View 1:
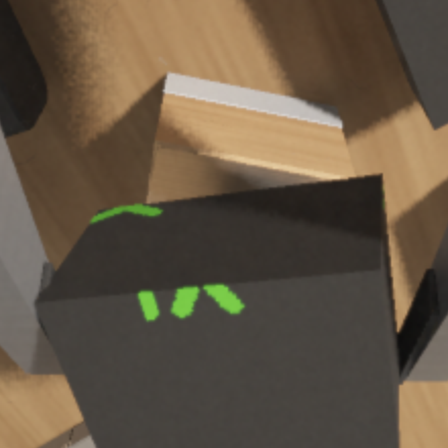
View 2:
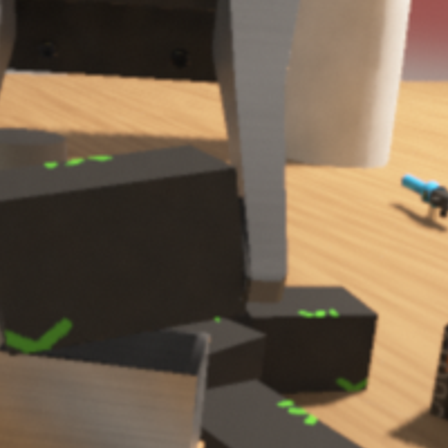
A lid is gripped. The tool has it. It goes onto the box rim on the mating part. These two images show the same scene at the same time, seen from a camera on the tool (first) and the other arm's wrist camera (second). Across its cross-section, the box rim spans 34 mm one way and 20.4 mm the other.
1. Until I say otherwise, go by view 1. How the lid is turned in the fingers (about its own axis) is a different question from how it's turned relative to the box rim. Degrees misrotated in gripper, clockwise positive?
-13°

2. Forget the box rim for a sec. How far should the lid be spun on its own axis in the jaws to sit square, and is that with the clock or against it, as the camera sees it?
13 degrees with the clock

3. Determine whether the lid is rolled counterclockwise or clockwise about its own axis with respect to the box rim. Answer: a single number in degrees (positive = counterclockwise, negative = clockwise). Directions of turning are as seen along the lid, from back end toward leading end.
23

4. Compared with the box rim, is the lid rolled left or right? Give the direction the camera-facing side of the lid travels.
left

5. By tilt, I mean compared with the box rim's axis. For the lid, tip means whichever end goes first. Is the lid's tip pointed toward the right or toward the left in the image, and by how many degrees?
Toward the right, 9°

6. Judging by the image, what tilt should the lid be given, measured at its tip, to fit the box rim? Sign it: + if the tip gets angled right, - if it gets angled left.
-9°

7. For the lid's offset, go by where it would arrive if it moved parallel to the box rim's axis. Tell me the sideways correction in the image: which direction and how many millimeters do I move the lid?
Left, 1.1 mm

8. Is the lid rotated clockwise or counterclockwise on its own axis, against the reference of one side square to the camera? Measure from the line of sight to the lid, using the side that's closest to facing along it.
counterclockwise

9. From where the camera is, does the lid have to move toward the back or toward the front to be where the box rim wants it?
back

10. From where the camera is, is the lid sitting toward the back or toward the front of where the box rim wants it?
front

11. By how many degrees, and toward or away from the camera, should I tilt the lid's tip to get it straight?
2 degrees, toward the camera.

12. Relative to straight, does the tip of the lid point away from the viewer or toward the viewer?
away
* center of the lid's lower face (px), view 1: [252, 275]
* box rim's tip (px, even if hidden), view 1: [245, 285]
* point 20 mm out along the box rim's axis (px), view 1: [247, 365]
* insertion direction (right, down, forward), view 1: [0.00, -0.63, 0.77]
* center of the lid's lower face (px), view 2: [114, 312]
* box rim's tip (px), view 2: [107, 342]
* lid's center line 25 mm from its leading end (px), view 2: [98, 173]
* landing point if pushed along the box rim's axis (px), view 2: [113, 333]
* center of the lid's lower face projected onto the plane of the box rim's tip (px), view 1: [252, 261]

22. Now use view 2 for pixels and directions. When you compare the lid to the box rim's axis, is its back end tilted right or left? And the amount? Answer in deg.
left, 10°

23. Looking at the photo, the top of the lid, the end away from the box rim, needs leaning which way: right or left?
right
